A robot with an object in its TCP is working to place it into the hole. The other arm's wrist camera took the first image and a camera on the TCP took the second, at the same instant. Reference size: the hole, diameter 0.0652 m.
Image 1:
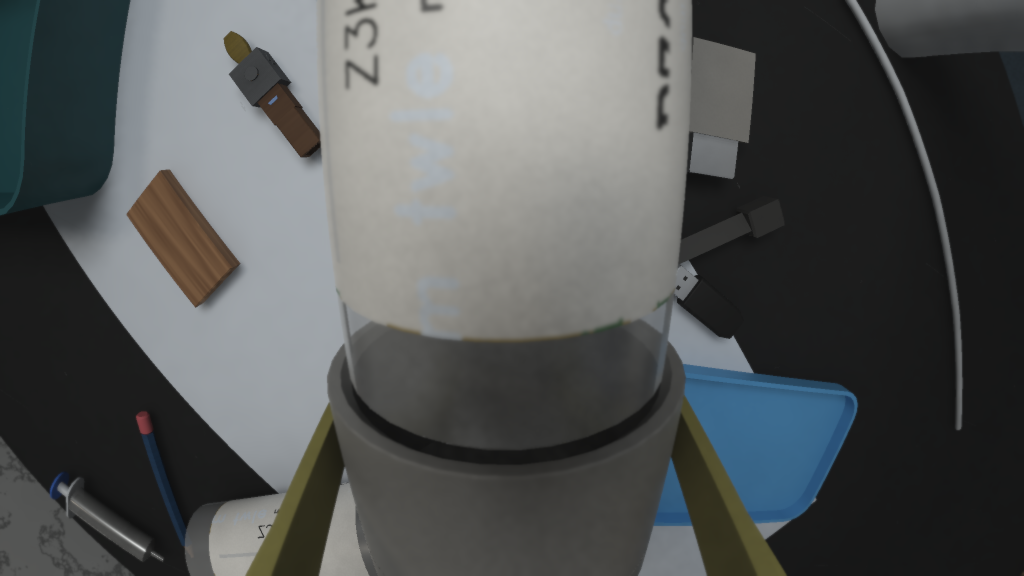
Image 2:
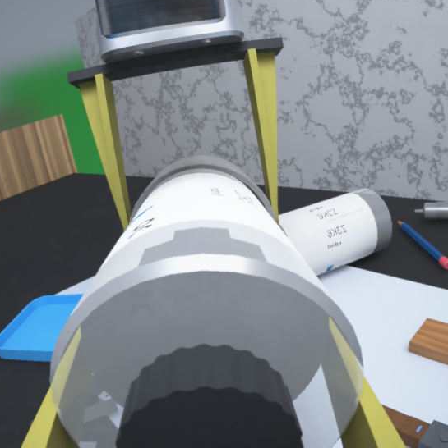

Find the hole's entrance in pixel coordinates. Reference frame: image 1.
(505, 354)

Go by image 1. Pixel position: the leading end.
(506, 356)

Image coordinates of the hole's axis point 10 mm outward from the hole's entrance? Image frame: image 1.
(505, 310)

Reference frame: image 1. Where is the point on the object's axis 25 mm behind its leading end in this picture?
(505, 233)

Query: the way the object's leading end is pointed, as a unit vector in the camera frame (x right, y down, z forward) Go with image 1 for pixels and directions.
[0.00, 0.93, 0.37]

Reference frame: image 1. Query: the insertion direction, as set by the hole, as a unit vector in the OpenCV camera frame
[0.00, 0.93, 0.37]

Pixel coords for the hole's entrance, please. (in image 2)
(203, 240)

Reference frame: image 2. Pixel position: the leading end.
(201, 231)

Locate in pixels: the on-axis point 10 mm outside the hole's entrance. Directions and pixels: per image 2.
(203, 246)

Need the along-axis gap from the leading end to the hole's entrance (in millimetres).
2

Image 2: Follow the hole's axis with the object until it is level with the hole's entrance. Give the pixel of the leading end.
(201, 230)

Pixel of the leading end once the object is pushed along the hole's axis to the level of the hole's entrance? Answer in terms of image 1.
(506, 366)

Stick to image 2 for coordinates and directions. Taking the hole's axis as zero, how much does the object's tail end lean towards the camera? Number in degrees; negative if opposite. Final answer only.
0

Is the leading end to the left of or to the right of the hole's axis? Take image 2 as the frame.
left

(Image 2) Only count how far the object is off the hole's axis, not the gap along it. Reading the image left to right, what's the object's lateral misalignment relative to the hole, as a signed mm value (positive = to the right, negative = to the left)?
-1 mm

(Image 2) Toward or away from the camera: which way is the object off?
Toward the camera

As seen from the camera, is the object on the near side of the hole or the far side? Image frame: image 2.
near

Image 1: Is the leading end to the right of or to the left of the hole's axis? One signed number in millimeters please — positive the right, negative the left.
0
